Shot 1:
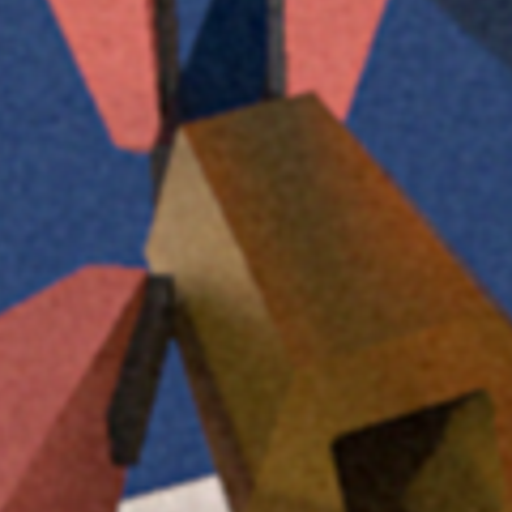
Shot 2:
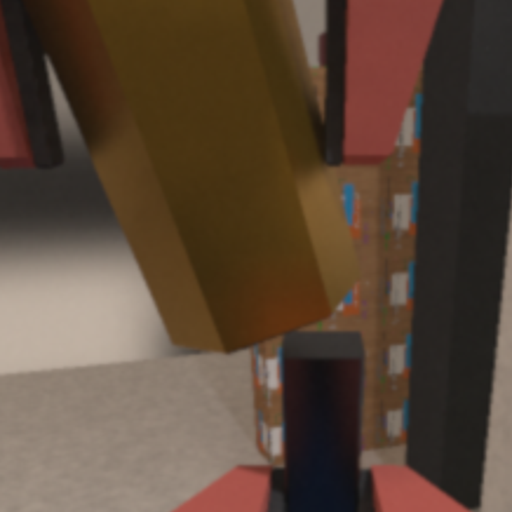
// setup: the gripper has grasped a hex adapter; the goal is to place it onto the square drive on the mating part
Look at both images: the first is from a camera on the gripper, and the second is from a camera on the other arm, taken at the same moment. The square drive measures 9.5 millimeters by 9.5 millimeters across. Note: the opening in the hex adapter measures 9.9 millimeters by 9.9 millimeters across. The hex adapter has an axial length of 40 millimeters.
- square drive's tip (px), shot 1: [204, 195]
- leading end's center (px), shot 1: [271, 212]
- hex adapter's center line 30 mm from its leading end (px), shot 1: [373, 392]
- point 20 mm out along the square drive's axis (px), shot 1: [174, 304]
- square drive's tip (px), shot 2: [322, 343]
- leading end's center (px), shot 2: [267, 312]
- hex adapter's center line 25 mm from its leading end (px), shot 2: [179, 53]
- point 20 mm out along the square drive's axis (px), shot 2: [324, 146]
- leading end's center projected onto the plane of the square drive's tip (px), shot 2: [268, 344]
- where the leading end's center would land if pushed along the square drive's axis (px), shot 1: [273, 195]

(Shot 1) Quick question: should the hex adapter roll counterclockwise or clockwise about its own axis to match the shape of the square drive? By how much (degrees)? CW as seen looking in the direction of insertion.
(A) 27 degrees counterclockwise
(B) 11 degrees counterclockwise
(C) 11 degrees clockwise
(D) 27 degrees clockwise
C

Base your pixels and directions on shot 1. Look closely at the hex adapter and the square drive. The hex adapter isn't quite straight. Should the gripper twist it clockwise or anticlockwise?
clockwise

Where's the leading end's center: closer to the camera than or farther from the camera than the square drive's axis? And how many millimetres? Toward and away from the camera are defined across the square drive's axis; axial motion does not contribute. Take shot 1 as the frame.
closer, 2 mm

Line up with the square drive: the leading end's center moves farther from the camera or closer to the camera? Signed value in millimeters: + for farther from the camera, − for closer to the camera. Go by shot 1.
2

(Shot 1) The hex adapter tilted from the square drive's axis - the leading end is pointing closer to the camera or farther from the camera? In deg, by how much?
farther, 5 degrees

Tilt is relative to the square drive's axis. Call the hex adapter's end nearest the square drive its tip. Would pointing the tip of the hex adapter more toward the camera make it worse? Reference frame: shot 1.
No

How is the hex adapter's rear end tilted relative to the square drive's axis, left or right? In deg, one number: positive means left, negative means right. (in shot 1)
-16

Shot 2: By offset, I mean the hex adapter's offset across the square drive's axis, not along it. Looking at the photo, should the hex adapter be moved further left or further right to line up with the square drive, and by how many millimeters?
Further right, 6 mm

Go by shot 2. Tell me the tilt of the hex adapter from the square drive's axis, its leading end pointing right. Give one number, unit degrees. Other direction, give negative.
17
